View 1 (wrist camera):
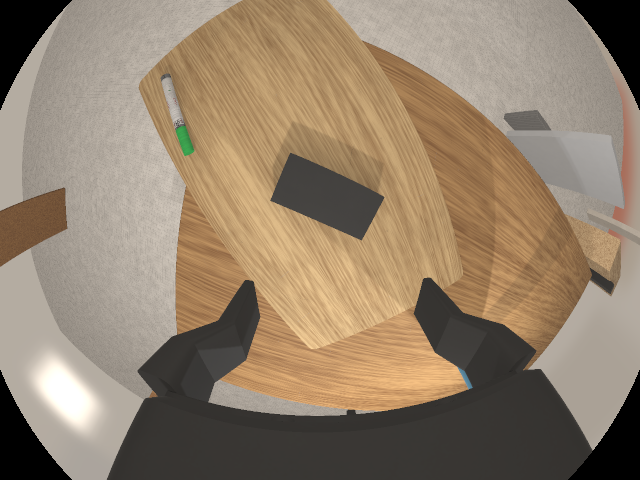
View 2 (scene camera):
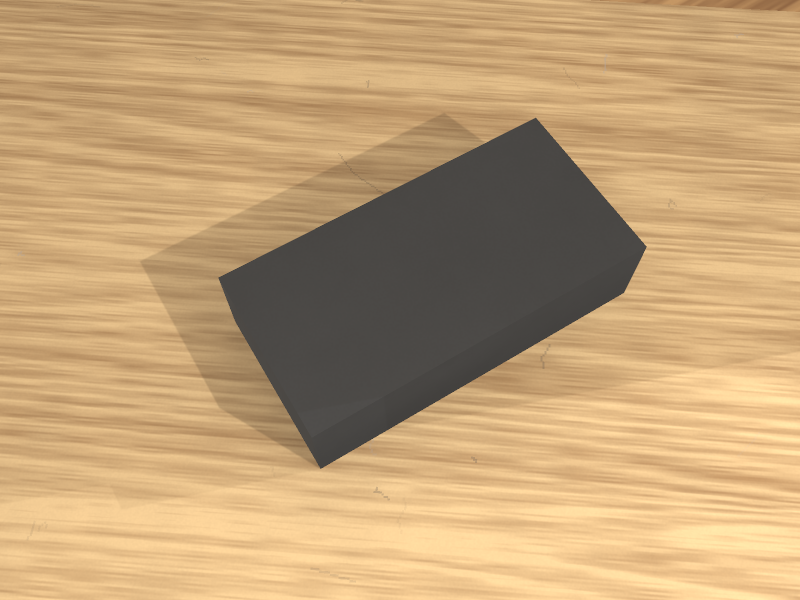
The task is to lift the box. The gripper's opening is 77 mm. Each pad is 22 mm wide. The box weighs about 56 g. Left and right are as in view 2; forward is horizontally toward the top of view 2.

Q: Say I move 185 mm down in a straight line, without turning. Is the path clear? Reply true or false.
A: false
